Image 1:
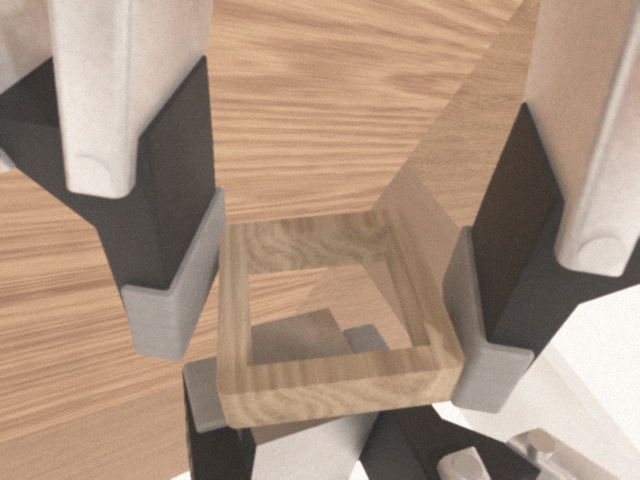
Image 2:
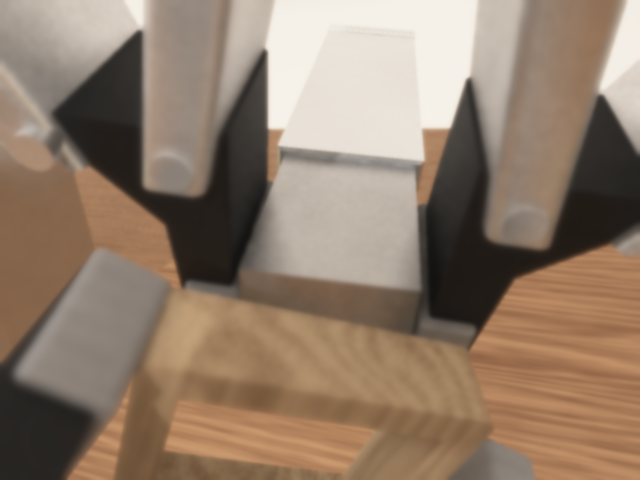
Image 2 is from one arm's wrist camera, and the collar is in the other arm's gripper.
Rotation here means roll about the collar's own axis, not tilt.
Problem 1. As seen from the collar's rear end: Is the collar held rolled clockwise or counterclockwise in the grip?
Counterclockwise
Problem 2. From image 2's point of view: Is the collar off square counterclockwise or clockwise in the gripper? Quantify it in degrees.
14.9 degrees counterclockwise
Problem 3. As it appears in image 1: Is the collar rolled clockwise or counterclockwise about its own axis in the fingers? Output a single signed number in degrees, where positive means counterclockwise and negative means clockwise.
+14.9
